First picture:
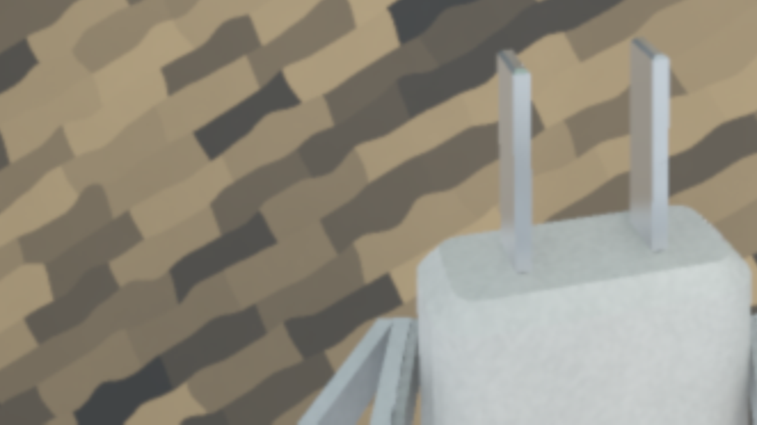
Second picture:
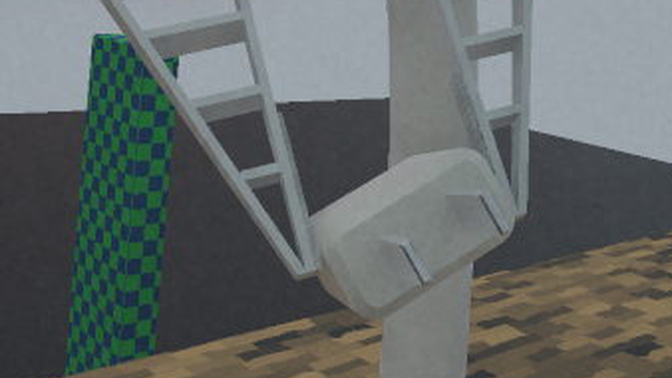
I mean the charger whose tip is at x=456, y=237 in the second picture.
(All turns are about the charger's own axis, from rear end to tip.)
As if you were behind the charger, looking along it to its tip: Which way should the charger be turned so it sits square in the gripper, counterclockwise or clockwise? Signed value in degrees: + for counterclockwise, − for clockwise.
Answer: 16

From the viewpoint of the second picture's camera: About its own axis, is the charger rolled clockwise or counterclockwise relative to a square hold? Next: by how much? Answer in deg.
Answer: 16 deg counterclockwise
